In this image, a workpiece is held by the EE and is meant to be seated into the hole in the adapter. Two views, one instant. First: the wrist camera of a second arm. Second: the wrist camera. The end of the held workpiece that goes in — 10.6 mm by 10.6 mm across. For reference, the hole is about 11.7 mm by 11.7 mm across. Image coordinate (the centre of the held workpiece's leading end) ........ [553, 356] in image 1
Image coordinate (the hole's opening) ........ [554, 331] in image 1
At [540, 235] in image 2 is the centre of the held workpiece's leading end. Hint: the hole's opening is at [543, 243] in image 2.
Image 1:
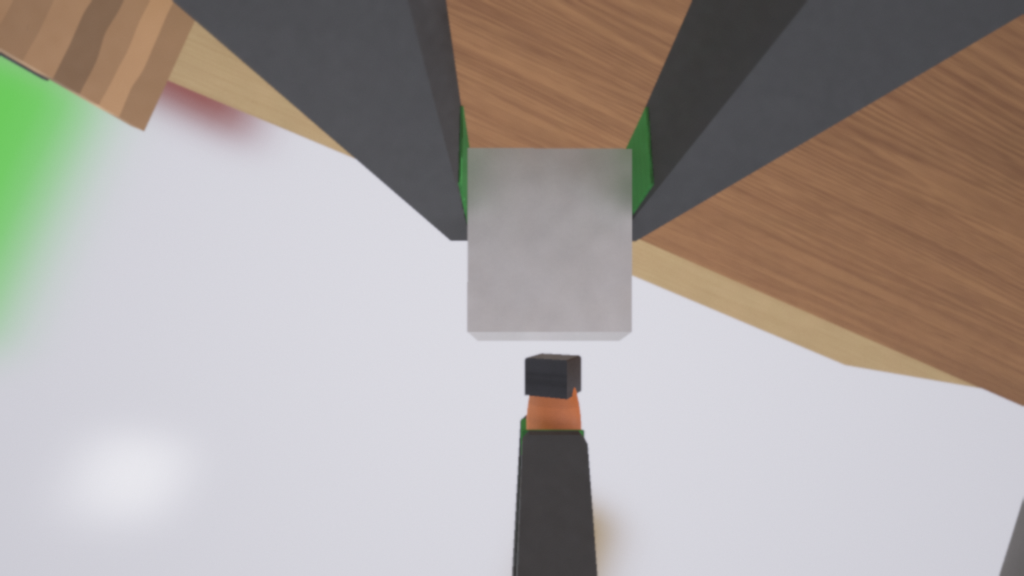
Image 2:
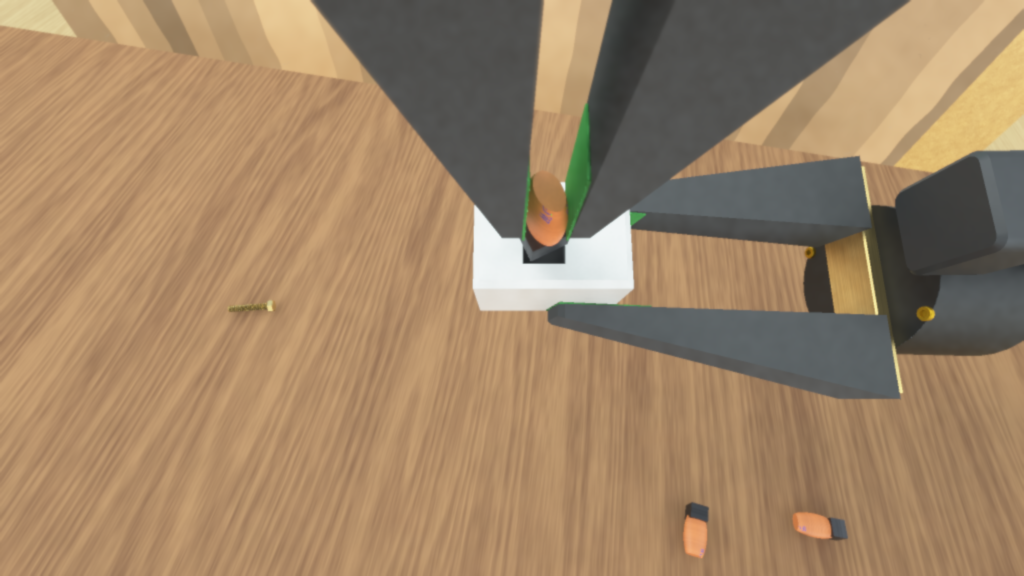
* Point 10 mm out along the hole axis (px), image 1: [554, 373]
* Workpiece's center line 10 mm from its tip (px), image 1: [553, 397]
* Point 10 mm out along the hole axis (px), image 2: [546, 231]
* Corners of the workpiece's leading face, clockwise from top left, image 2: [514, 227], [548, 211], [565, 244], [531, 260]
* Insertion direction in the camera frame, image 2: [-0.01, 0.22, 0.98]
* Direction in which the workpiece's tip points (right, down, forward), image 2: [-0.01, 0.22, 0.98]
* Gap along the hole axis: 6.1 mm
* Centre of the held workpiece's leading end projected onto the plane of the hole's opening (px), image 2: [538, 243]
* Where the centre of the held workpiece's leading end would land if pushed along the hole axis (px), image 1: [553, 331]
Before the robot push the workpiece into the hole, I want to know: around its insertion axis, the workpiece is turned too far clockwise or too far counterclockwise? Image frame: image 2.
Too far counterclockwise
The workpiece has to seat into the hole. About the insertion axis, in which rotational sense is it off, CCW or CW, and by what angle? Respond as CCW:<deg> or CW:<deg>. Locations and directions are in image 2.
CCW:26
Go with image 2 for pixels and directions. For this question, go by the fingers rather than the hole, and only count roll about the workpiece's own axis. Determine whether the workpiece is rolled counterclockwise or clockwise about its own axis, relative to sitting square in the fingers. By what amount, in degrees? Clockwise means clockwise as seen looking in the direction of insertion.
26° counterclockwise
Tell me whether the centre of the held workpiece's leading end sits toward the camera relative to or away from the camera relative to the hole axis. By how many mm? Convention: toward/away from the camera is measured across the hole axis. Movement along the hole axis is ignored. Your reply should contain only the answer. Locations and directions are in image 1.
1.4 mm away
